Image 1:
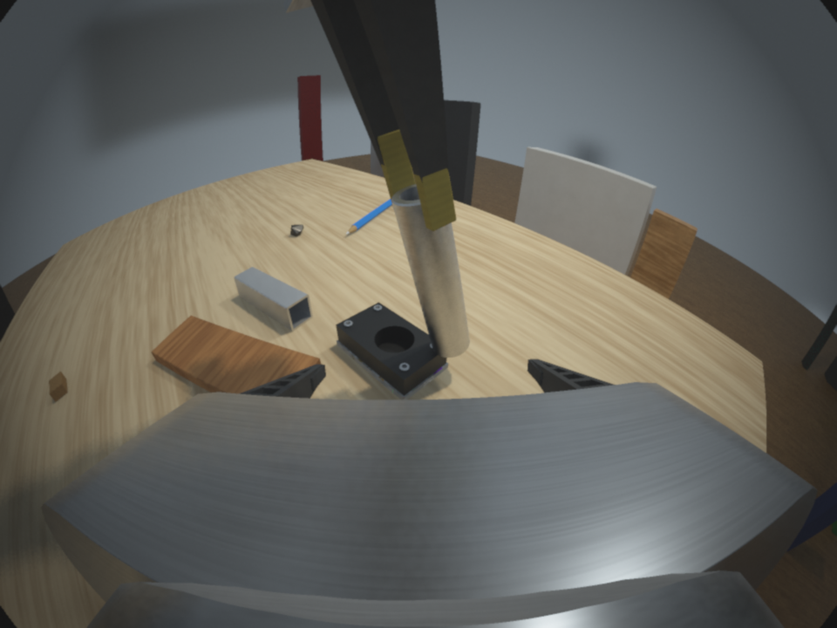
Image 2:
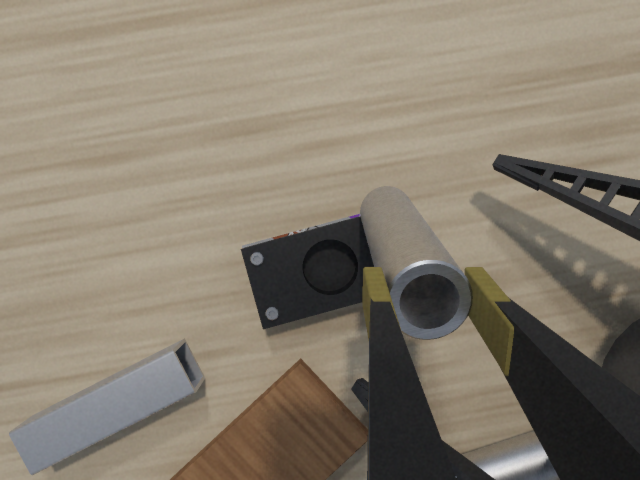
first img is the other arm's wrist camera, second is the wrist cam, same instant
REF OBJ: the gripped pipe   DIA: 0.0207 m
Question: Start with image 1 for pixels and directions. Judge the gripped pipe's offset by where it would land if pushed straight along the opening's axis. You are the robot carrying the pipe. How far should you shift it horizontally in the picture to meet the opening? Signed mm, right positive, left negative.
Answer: -31.1 mm
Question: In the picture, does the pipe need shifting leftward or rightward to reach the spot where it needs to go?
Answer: It needs shifting leftward.
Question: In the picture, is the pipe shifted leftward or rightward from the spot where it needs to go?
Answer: It's shifted rightward.
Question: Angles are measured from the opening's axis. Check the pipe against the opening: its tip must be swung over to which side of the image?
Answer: Left
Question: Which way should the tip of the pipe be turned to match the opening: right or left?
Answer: Left
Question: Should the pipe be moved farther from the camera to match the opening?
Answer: Yes
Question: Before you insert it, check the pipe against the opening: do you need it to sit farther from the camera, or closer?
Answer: Farther
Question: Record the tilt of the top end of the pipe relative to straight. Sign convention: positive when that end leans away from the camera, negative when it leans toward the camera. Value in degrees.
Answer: -7°
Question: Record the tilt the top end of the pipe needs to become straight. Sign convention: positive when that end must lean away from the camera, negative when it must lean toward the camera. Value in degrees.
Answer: 7°
